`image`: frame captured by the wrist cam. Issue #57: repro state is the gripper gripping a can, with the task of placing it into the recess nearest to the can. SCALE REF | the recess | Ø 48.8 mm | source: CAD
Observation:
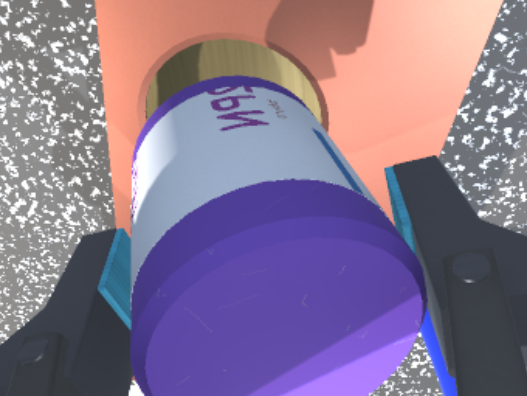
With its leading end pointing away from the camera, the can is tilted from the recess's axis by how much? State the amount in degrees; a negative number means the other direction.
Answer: 9
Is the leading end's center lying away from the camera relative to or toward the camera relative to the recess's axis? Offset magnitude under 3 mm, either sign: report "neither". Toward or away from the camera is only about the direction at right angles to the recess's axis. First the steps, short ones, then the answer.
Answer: Leading end at (230, 163), recess at (232, 125)
Gap along the axis ≈ 16.9 mm
Pushed straight in, it lands at (237, 127)
Its miss has a component of 1.2 px away from the camera
Scale that way ≈ 3.06 px/mm
Offset = 1.2 / 3.06 = 0.4 mm
Final answer: neither
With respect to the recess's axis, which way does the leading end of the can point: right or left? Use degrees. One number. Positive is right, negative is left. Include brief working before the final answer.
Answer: Leading end at (230, 163)
50 mm back along its center line: (279, 314)
If it were straight, that would be at (194, 339)
The difference has a component of 77.0 px right
At about 5.99 px/mm, that's 77.0 / 5.99 = 12.9 mm
Its rear end leans asin(12.9 / 50) = 15° that way, so its leading end points left
Final answer: -15
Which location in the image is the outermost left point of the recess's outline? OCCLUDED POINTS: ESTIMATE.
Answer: (144, 105)
